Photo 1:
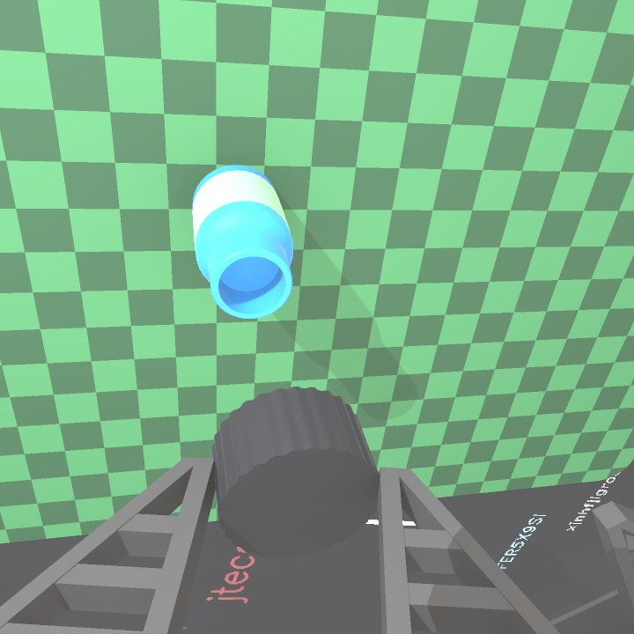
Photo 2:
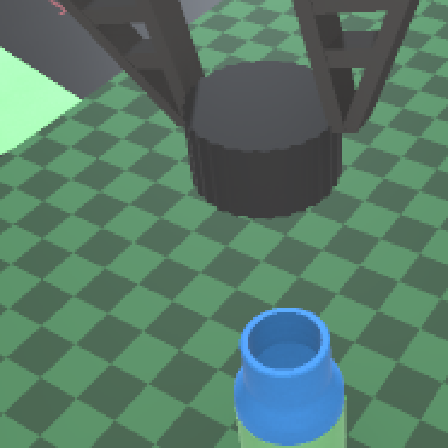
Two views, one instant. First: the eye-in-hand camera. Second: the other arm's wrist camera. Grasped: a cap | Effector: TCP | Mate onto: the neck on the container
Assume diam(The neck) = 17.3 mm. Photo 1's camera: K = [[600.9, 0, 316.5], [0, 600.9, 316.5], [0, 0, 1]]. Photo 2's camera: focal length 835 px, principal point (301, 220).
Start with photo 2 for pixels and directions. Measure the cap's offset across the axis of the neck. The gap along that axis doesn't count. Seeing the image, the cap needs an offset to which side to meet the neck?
The right
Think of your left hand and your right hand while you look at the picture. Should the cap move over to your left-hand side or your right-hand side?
It should move over to the right-hand side.
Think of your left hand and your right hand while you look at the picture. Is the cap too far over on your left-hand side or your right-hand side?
It's too far over on the left-hand side.
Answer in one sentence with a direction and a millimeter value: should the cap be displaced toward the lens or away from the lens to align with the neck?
It should be displaced 2.2 mm away from the lens.
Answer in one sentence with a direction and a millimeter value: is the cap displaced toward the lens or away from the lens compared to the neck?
It is displaced 2.2 mm toward the lens.
